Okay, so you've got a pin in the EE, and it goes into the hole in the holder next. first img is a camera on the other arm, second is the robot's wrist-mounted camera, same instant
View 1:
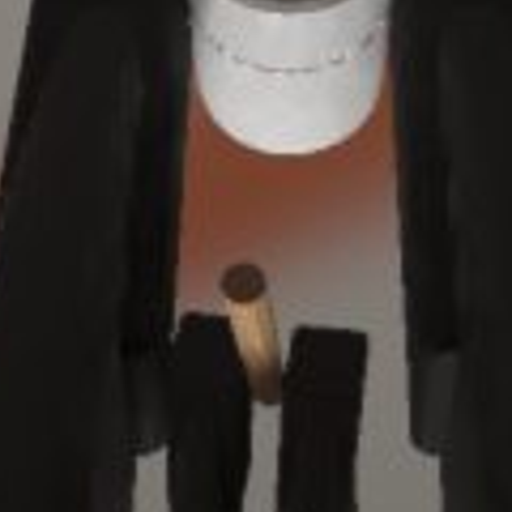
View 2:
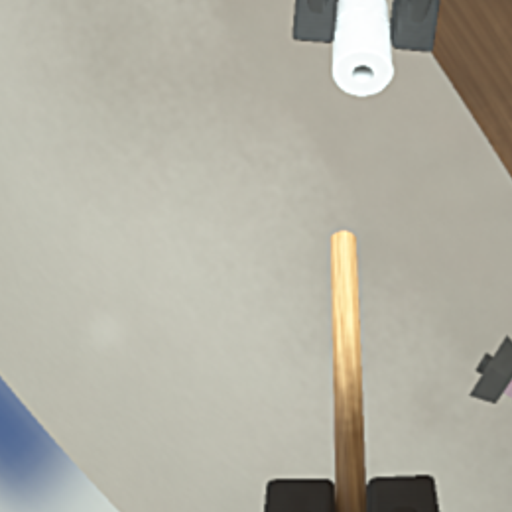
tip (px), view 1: [243, 283]
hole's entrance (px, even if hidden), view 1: [290, 72]
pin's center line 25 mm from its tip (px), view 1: [257, 339]
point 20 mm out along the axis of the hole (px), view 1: [290, 167]
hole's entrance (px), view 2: [362, 73]
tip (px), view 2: [343, 239]
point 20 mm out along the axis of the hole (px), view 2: [364, 140]
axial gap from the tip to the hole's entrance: 46.5 mm
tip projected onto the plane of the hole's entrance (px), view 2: [344, 62]
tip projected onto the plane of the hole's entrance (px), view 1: [228, 104]

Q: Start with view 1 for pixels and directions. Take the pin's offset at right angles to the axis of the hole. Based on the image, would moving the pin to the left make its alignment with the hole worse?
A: Yes

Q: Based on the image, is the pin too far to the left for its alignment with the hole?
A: Yes

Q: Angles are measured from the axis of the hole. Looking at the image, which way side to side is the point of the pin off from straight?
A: Left

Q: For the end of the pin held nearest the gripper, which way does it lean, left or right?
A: right

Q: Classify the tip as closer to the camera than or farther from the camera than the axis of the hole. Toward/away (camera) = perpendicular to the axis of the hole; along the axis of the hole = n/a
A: closer

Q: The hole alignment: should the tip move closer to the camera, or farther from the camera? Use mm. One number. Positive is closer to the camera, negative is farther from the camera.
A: -2.2

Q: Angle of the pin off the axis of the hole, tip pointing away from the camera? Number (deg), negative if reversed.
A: -1.1
